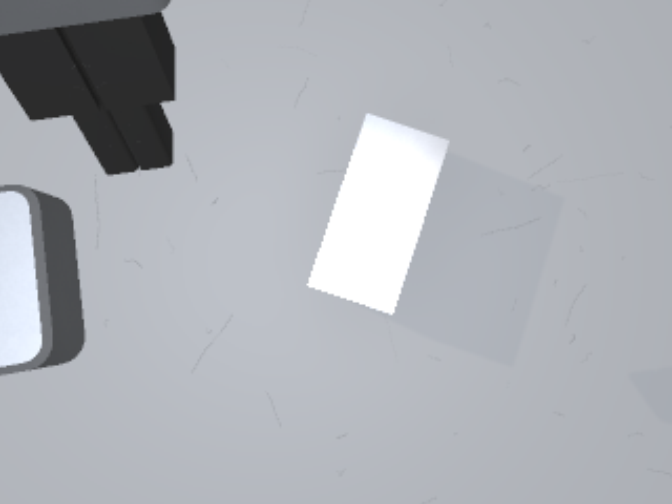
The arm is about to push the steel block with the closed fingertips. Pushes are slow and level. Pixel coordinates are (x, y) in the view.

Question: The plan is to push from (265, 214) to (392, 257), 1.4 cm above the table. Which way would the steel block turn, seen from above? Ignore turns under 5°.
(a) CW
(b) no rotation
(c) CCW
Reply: c
